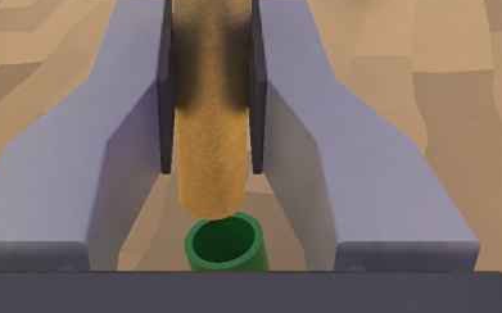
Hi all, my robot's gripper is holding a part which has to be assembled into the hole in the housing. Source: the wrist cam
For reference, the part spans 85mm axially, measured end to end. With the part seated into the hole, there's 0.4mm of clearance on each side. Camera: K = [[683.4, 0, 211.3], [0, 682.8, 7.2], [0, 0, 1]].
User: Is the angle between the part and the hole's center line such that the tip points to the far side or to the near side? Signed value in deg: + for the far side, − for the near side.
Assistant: 10
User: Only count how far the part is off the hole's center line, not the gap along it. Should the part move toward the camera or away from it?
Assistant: away
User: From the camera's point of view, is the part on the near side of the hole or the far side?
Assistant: The near side.
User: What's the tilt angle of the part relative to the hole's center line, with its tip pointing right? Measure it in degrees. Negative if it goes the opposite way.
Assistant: -9
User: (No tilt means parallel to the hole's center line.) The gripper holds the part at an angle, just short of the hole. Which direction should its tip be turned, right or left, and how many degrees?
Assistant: Right, 9 degrees
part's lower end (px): x=211, y=194
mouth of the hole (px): x=223, y=238
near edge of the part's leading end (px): x=216, y=219
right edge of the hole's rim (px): x=254, y=230
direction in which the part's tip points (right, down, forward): [0.00, 0.85, 0.52]
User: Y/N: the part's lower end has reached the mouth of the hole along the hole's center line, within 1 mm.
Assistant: no
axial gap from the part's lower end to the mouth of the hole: 17 mm
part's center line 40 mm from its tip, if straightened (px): x=176, y=42
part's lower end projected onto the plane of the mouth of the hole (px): x=225, y=251
